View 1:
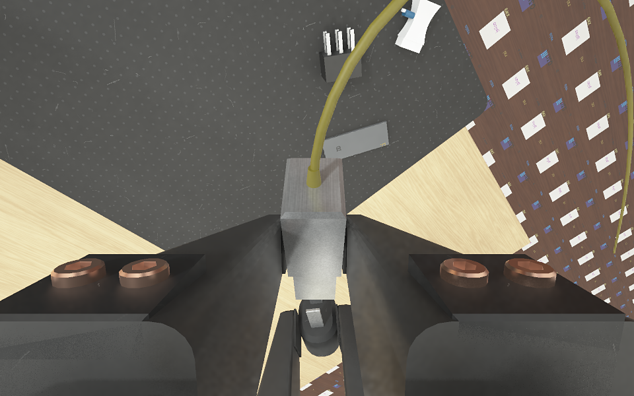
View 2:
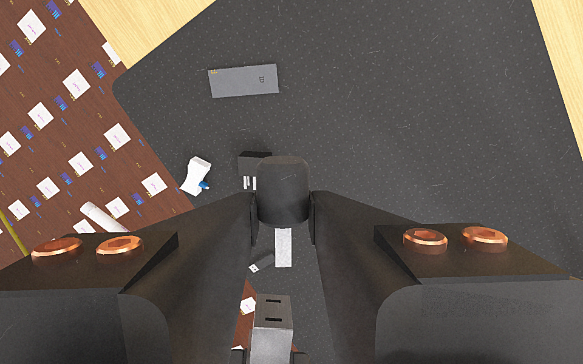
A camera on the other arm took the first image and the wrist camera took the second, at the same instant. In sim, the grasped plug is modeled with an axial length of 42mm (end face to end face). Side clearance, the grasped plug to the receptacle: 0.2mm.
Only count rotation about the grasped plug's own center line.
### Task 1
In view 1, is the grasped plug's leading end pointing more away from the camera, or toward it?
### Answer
toward
